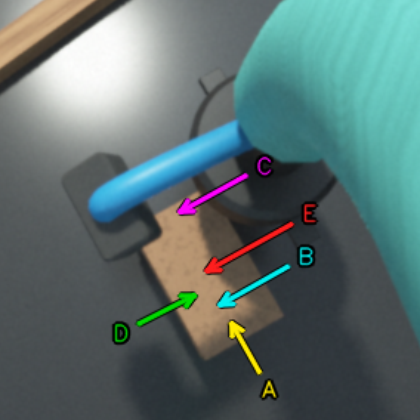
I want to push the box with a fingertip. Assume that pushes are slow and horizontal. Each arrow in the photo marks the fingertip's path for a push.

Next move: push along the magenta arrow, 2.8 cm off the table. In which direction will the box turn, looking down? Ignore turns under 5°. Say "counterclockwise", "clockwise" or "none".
counterclockwise
